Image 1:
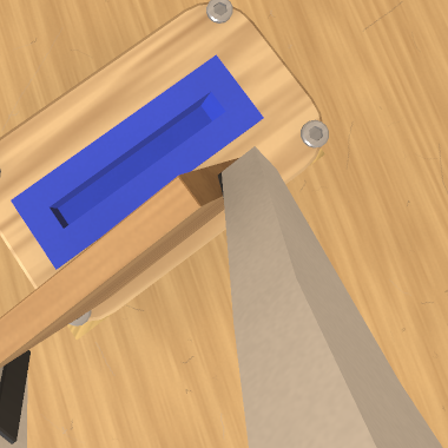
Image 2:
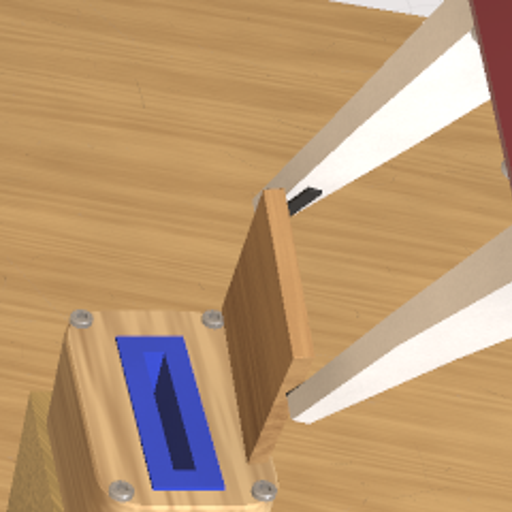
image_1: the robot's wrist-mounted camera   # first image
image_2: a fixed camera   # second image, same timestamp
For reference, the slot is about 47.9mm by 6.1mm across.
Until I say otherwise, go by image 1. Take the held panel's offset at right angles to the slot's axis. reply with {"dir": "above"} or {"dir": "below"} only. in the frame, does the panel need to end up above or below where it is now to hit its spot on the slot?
{"dir": "above"}
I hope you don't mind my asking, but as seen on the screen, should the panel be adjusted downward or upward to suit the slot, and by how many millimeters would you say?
Upward, 15.7 mm
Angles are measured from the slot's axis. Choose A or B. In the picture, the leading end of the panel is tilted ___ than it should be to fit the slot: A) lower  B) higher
B
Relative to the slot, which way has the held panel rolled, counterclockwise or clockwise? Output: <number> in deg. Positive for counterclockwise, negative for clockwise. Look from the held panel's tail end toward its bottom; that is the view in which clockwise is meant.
+1
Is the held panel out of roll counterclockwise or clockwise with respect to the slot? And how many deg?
Counterclockwise, 1°
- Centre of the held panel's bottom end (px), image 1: (181, 226)
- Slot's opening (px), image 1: (138, 158)
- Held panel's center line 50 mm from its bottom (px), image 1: (95, 272)
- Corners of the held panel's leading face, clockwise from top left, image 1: (97, 277), (256, 152), (272, 172), (110, 297)
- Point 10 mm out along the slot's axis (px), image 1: (139, 155)
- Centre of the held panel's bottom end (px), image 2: (243, 385)
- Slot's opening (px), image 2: (168, 409)
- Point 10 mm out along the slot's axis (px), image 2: (176, 381)
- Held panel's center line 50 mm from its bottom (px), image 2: (280, 293)
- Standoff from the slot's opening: 10.2 mm
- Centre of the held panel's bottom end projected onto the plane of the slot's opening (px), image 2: (235, 413)
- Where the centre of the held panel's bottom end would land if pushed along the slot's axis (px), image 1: (178, 226)
